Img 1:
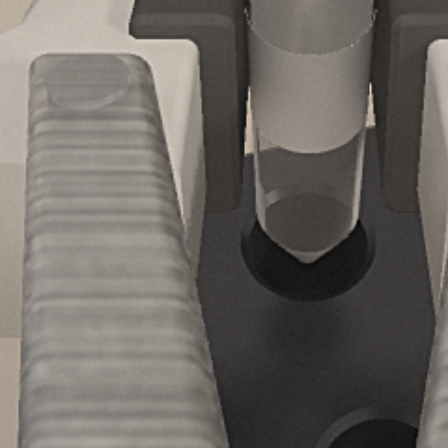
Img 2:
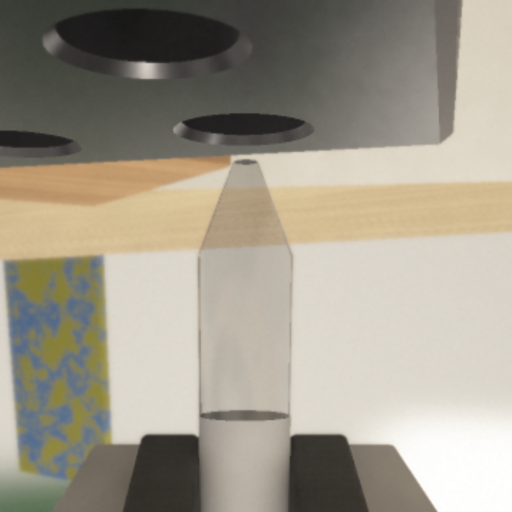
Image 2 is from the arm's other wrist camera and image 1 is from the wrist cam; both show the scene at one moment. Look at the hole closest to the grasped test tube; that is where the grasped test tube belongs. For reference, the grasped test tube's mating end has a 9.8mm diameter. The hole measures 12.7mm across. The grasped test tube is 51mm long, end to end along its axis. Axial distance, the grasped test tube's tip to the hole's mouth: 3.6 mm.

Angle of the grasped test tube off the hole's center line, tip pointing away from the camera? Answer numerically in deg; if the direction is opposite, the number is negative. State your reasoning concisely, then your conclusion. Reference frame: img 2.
Tip at (245, 162)
30 mm back along its center line: (244, 461)
If it were straight, that would be at (244, 460)
The difference has a component of 1.2 px toward the camera
At about 1.82 px/mm, that's 1.2 / 1.82 = 0.7 mm
Its back end leans asin(0.7 / 30) = 1° that way, so its tip points away from the camera
So: 1
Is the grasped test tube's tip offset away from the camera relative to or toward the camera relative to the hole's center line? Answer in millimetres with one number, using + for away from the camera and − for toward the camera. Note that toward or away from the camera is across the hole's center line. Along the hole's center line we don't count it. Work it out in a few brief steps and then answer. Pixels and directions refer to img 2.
Img 2: tip at (245, 162), hole at (243, 130)
Img 1: tip at (307, 252), hole at (308, 239)
Let g be the gap along the axis, d the offset away from img 2's camera, and s the offset to the right in img 2
s ≈ 0.2 mm
In img 2 it looks 2.7 mm out along the axis: 0.98 g + 0.2 d = 2.7
In img 1 it looks -1.3 mm out along the axis: 0.51 g + 0.86 d - 0.02 s = -1.3
Solving: g = 3.5 mm, d = -3.6 mm
So: -3.6
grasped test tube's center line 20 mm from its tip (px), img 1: (308, 138)
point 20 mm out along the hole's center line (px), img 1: (309, 125)
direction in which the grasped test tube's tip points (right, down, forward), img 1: [0.00, 0.67, 0.74]
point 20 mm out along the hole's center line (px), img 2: (243, 331)
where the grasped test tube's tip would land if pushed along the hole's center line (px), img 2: (245, 122)
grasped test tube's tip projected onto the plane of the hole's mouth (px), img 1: (306, 269)
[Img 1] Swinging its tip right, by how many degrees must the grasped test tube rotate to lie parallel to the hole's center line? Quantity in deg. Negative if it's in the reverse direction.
0
